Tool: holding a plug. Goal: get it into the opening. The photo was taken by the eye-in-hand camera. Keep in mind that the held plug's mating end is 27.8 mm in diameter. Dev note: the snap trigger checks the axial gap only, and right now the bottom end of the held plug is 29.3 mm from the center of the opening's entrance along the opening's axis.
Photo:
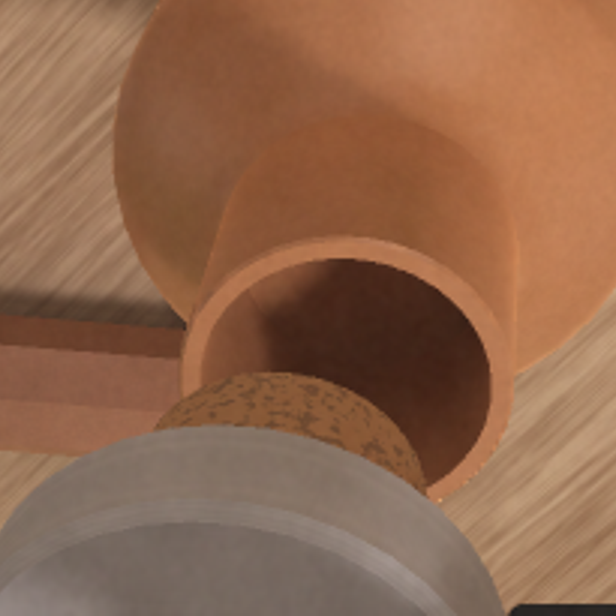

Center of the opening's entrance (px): x=346, y=385
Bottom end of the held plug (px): x=282, y=495
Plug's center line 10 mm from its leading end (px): x=259, y=582
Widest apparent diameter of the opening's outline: 291 px
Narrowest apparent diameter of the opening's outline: 246 px
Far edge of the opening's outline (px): x=323, y=504
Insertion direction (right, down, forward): [0.00, -0.33, 0.94]
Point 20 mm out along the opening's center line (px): x=322, y=521
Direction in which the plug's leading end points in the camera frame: [0.04, -0.35, 0.94]
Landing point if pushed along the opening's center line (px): x=323, y=296
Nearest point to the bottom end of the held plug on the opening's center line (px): x=309, y=596
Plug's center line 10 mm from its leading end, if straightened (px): x=264, y=581
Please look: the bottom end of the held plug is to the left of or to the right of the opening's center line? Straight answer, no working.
Left
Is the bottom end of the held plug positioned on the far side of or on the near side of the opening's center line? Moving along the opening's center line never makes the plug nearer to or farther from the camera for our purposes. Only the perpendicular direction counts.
Near side
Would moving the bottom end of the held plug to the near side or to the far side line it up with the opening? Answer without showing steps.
Far side
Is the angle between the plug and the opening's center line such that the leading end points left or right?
Right
